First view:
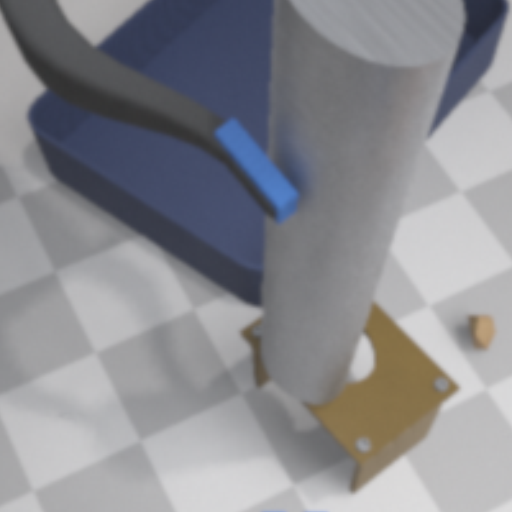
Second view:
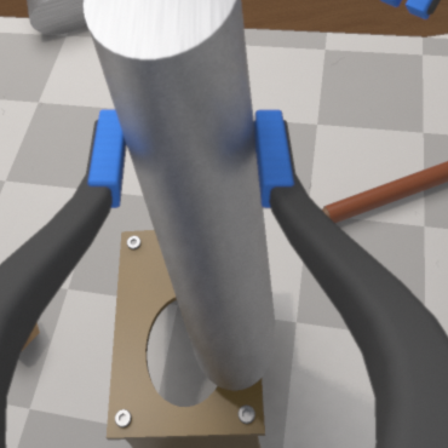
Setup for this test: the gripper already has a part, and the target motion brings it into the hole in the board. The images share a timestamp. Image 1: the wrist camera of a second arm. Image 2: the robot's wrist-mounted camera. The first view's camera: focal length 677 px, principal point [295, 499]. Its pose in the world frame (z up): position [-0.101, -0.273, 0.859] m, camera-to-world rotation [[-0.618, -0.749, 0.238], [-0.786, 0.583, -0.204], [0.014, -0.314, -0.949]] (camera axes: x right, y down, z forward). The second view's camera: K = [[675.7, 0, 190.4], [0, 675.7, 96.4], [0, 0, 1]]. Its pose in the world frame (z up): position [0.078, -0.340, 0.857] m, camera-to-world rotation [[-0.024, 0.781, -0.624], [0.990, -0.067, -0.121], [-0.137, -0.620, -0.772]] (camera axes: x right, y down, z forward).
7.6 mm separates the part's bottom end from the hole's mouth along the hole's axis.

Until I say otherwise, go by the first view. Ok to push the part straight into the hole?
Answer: No. Swing the part's upper end 3° left and 3° away from the camera, pivoting on its leading end. Shift the part 10.9 mm right and 13.4 mm away from the camera. Then guide it straight in.
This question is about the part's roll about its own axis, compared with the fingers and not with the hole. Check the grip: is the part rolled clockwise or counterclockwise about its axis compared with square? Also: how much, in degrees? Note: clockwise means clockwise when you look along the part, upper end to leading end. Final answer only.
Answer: Clockwise, 1°
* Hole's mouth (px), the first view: [333, 343]
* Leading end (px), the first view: [303, 361]
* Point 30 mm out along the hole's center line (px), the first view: [338, 298]
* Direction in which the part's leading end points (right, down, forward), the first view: [-0.07, 0.25, 0.97]
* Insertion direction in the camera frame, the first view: [-0.01, 0.31, 0.95]
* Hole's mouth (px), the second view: [186, 347]
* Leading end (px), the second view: [233, 332]
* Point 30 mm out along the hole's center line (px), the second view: [172, 315]
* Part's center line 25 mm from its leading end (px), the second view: [226, 297]
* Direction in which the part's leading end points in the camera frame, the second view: [0.14, 0.68, 0.72]
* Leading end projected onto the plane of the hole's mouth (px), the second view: [235, 339]
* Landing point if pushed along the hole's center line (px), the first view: [302, 371]
